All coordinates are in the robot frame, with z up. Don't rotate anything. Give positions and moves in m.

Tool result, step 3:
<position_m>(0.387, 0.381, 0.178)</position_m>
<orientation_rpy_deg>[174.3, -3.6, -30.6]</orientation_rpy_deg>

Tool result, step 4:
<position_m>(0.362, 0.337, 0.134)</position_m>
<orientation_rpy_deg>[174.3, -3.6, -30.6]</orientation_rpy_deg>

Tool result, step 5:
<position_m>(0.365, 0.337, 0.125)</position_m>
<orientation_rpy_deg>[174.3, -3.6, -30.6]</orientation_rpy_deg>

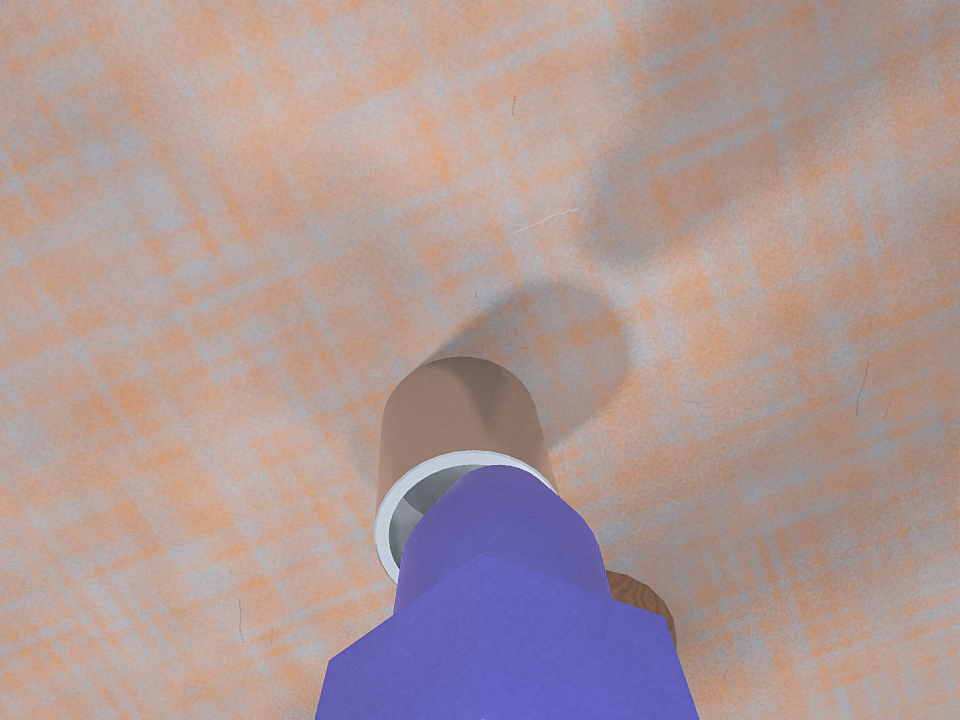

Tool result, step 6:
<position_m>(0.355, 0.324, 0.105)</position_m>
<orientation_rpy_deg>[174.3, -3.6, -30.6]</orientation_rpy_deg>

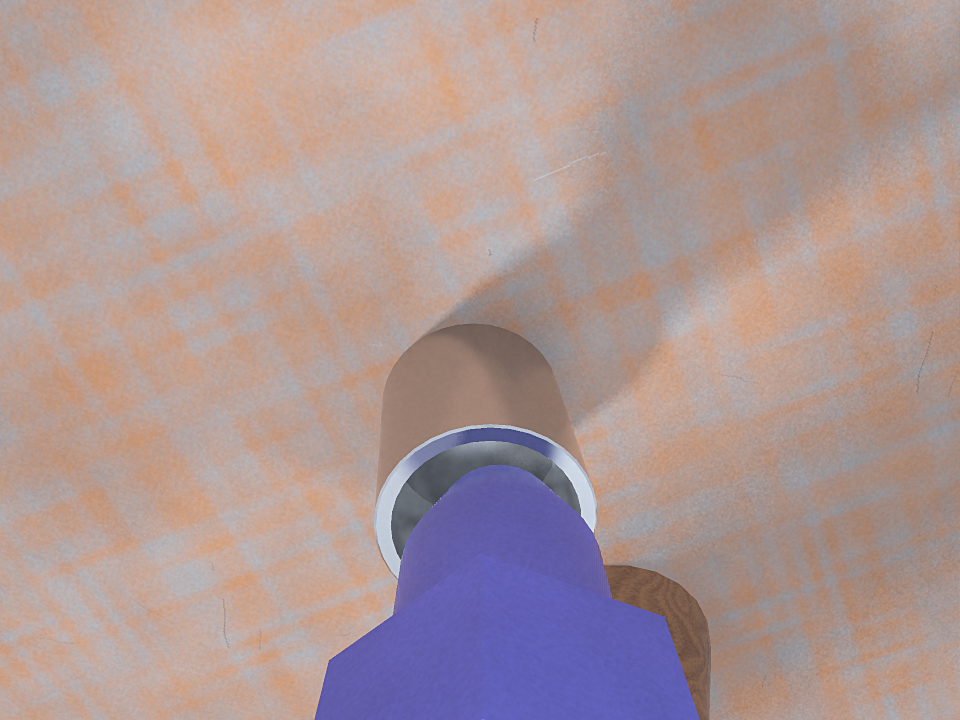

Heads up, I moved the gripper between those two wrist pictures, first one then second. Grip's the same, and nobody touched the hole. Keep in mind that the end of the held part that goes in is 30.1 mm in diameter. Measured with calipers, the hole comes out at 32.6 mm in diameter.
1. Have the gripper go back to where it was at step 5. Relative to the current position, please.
(0.010, 0.013, 0.020)
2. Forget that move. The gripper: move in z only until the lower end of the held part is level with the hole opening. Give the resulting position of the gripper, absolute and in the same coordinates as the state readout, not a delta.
(0.355, 0.324, 0.103)
